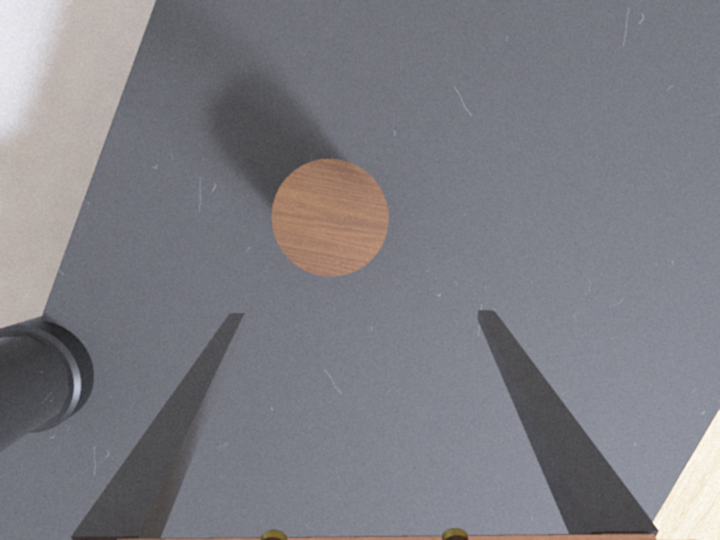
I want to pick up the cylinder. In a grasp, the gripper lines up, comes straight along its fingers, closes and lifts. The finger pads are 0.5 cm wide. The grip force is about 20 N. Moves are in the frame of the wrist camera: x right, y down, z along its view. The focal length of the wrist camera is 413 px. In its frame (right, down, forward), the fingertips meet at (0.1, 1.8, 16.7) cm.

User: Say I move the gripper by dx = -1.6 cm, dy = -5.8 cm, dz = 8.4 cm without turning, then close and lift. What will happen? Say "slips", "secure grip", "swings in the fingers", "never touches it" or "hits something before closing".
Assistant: secure grip

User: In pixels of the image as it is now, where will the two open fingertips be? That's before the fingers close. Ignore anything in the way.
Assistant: (257, 206) and (412, 204)

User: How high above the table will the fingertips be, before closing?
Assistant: 7.9 cm
